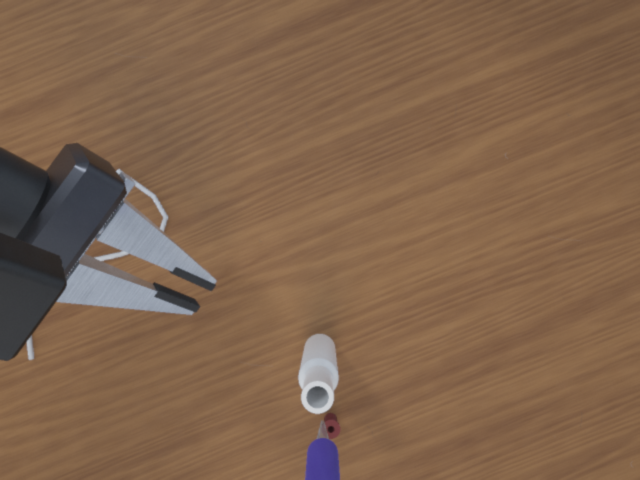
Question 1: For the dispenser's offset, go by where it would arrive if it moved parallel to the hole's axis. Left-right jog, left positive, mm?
3.3 mm

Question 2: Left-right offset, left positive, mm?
-3.3 mm

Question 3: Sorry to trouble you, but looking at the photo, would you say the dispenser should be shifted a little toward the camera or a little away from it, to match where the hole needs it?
toward

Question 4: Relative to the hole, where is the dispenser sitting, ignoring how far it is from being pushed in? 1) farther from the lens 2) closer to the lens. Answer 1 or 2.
1

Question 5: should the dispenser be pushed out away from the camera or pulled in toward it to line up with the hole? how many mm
pulled in toward the camera, 2.1 mm
